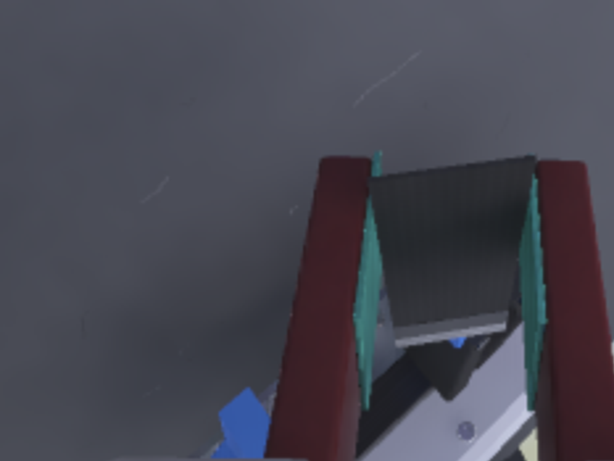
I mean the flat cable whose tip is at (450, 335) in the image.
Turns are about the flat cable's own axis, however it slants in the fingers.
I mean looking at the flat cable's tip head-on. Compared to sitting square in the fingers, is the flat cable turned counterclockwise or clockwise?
Clockwise
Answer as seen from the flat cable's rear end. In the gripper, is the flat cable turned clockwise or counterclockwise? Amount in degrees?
9 degrees counterclockwise
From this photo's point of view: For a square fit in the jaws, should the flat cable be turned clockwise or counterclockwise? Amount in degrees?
9 degrees clockwise
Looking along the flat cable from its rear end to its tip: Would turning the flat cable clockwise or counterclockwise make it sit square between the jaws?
Clockwise
